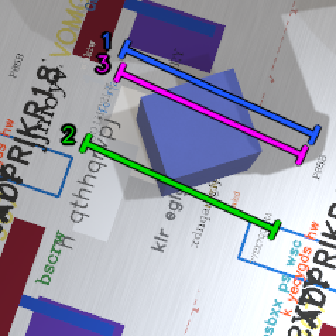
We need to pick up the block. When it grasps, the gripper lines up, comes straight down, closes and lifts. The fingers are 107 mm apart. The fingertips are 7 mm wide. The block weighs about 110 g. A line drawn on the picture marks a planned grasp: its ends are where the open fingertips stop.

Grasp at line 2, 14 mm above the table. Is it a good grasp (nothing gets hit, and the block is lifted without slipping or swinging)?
No
